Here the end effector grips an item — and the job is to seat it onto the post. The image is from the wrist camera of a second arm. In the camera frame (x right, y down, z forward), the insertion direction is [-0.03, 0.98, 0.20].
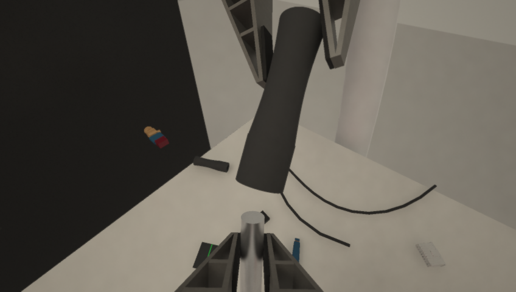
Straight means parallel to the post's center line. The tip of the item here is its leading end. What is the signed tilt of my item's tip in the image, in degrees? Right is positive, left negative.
-13°

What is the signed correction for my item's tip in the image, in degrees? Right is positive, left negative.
13°

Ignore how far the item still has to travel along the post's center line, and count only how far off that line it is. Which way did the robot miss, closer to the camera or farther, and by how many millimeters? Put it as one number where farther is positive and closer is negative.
-4 mm

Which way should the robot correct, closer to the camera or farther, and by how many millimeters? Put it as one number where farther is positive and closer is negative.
+4 mm

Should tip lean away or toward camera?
away

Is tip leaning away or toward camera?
toward

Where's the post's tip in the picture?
(252, 216)

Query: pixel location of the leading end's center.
(259, 185)

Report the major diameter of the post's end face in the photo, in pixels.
24

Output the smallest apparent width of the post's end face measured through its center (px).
13

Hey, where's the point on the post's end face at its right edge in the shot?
(264, 217)

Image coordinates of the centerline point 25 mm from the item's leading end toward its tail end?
(276, 120)

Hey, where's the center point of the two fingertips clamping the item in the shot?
(297, 74)

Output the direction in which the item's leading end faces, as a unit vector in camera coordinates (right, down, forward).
[-0.26, 0.97, -0.02]

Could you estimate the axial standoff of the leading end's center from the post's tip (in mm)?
15

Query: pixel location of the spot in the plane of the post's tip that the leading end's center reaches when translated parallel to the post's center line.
(257, 222)

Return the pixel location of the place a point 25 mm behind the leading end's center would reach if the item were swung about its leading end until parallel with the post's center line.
(261, 117)
